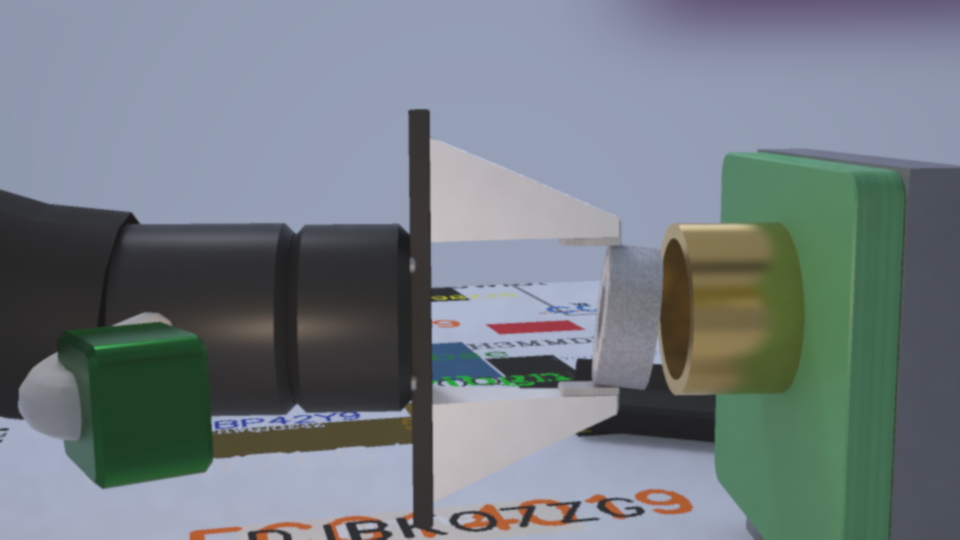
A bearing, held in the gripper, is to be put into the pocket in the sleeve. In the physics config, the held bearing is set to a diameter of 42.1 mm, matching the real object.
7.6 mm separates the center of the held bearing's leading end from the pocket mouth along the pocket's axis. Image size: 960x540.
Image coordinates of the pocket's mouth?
(674, 309)
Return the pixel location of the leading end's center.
(651, 319)
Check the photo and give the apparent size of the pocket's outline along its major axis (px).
142
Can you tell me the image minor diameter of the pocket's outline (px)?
31
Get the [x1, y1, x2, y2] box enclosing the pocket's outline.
[659, 238, 690, 379]
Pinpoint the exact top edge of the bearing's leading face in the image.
(658, 248)
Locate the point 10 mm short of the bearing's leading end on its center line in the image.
(617, 315)
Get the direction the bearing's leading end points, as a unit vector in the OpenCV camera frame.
[0.99, 0.11, -0.04]
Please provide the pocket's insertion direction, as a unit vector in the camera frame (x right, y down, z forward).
[1.00, -0.01, 0.05]
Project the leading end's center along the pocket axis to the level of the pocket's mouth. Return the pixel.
(676, 318)
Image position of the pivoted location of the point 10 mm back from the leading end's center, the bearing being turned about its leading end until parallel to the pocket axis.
(617, 319)
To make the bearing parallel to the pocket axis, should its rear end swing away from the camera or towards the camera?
towards
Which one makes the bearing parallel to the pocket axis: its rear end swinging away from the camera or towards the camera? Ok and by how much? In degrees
5 degrees towards
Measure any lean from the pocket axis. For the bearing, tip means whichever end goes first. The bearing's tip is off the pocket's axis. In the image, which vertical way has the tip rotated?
Down
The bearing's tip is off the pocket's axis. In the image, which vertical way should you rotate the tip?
Up
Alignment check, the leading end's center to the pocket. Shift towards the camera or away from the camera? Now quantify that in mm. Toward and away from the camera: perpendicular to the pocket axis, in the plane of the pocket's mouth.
3.0 mm away
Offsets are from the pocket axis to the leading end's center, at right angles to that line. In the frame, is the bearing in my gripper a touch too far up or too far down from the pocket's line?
down
